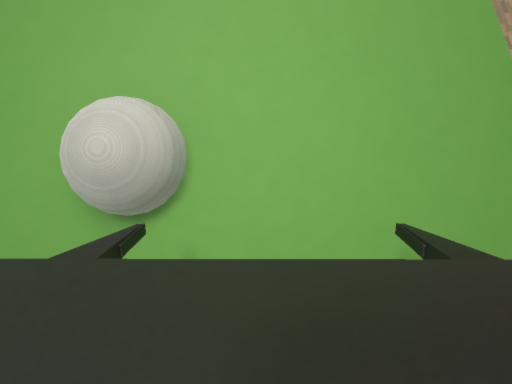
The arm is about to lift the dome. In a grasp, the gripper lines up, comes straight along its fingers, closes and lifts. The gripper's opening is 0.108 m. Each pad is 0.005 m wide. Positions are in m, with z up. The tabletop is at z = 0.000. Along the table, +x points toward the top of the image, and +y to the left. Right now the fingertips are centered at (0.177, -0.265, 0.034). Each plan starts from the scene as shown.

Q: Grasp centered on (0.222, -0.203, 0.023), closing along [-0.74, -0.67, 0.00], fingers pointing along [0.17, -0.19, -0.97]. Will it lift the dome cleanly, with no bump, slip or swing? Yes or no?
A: No

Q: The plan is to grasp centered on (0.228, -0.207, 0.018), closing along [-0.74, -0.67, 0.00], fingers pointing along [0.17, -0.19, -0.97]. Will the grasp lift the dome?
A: No
